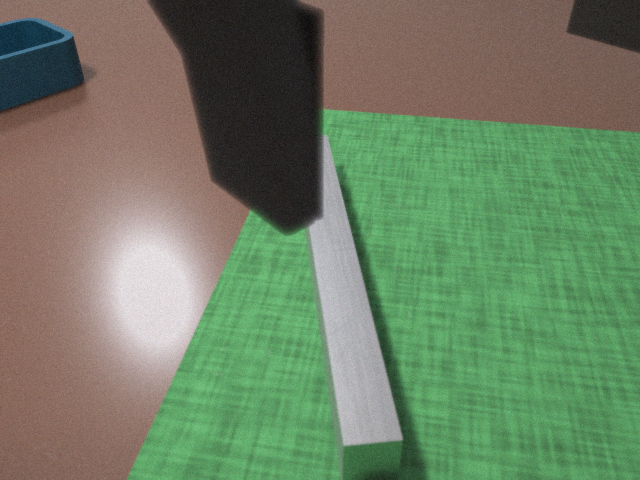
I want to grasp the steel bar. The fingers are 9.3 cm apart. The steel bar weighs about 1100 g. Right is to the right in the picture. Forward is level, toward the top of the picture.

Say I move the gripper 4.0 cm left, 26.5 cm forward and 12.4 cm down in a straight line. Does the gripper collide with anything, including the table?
No.
